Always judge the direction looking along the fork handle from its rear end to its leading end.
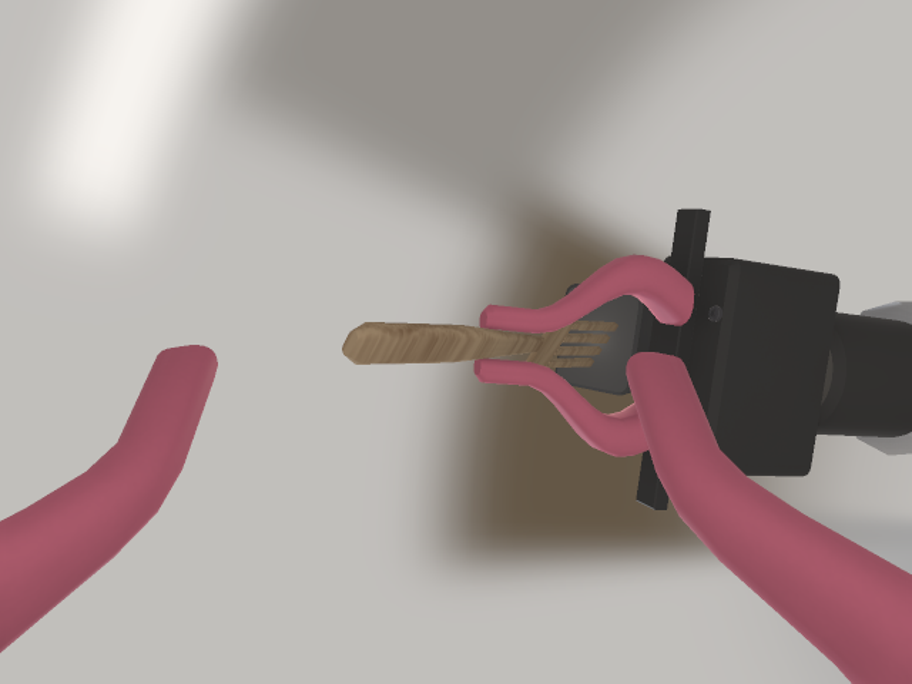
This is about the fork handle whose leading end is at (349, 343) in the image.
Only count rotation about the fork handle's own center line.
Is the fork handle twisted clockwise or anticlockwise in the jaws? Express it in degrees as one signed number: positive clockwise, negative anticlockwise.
-29.7

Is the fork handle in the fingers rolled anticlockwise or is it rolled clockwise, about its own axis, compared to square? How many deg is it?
29.7 degrees anticlockwise
